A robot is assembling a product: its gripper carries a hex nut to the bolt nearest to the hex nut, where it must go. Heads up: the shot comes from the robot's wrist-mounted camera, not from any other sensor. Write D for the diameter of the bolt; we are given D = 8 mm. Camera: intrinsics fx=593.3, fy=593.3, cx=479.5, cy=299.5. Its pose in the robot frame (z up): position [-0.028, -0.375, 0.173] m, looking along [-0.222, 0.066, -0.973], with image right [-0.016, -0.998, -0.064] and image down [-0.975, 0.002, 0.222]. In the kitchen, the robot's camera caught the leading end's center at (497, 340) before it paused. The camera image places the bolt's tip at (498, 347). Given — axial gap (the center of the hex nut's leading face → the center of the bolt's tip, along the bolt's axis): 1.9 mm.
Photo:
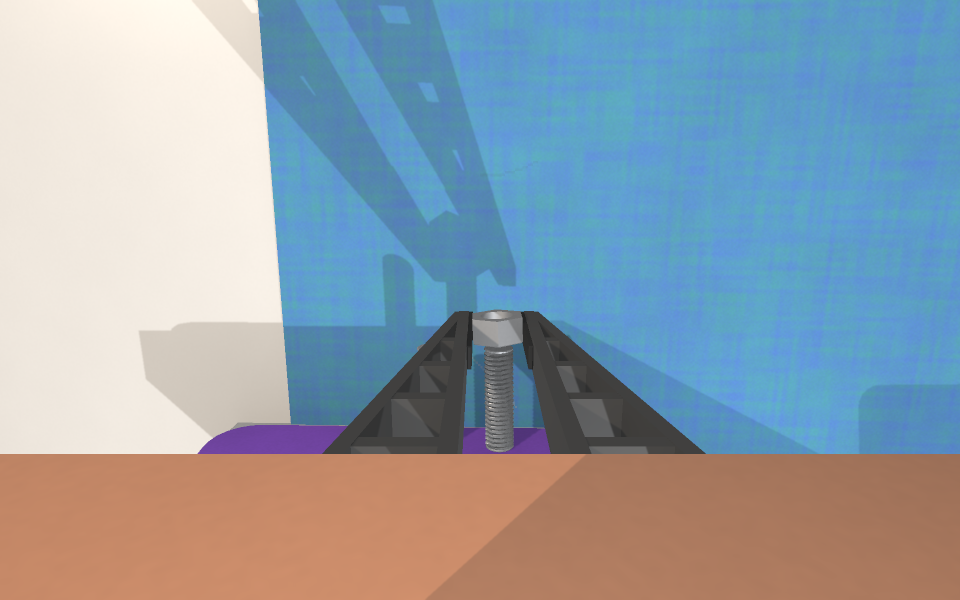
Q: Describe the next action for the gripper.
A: It's lined up and straight, so guide it straight on.

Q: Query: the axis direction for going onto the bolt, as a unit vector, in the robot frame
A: [-1.00, 0.00, 0.00]

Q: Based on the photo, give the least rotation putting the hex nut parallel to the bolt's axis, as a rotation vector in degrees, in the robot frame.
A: [0, -1, -2]

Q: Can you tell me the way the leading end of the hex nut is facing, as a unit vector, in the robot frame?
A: [-1.00, -0.03, 0.02]

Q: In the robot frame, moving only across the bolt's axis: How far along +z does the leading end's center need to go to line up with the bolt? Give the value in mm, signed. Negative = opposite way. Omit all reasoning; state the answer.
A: +0.1

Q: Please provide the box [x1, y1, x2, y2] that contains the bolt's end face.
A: [484, 343, 513, 351]

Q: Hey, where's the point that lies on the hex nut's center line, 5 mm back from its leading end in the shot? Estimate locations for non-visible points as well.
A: (497, 321)

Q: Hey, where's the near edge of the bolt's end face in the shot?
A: (498, 351)

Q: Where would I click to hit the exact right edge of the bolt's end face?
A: (513, 347)

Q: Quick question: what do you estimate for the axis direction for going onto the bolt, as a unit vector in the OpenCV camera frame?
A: [0.02, 0.97, 0.22]

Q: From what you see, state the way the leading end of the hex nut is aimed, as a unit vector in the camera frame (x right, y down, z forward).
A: [0.04, 0.98, 0.20]

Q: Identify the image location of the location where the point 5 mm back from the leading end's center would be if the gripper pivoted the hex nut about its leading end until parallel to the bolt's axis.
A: (497, 322)

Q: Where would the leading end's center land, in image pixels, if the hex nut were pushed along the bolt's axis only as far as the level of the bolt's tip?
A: (497, 347)
